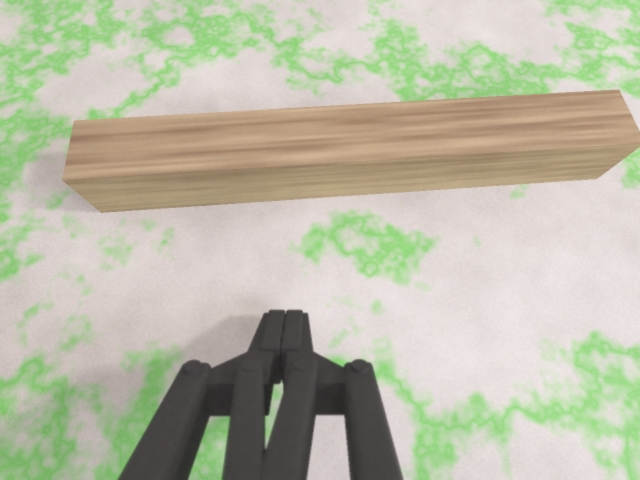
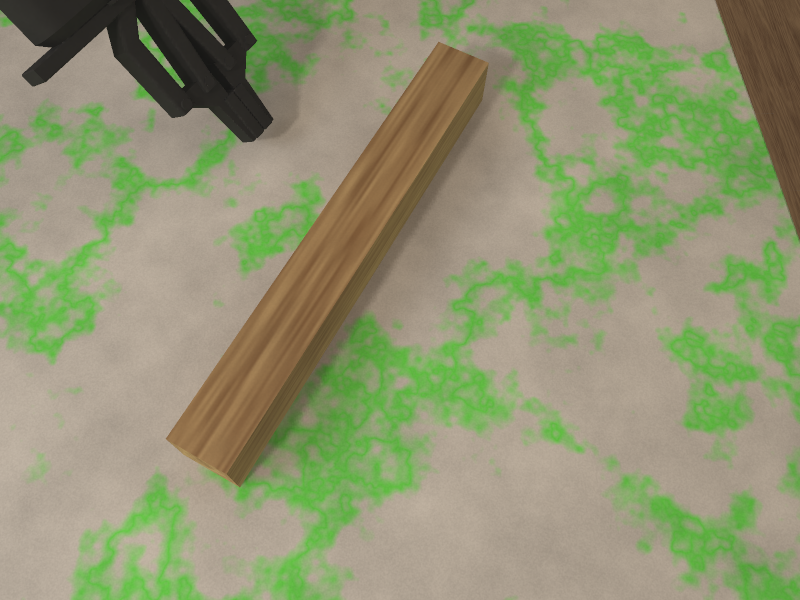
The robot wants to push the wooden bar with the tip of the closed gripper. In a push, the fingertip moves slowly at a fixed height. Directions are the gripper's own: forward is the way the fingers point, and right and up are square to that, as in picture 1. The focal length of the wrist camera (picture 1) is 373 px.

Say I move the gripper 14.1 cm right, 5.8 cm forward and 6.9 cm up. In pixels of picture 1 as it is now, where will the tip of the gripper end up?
(606, 121)

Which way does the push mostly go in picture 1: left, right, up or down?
right

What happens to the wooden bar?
It slides, and turns counterclockwise by about 10° (seen from above).
